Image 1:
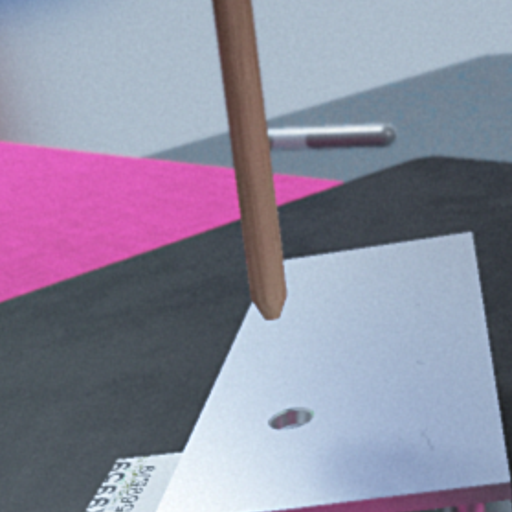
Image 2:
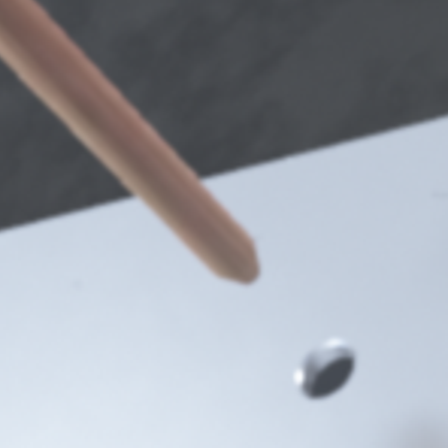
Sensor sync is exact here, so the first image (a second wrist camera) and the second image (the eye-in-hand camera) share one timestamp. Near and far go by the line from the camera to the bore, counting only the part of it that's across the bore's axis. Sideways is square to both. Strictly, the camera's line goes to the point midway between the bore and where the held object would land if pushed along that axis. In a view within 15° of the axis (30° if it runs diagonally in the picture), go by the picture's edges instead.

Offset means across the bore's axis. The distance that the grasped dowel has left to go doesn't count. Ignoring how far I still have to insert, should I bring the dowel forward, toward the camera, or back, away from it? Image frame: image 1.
I should bring it back.
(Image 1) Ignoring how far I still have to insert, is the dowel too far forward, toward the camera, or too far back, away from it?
It's too far forward.
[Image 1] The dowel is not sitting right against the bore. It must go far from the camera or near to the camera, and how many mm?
Far from the camera, by 0.8 mm.
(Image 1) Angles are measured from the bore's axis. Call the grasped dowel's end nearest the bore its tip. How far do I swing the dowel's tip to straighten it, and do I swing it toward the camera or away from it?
4°, away from the camera
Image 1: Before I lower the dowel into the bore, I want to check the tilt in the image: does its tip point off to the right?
No
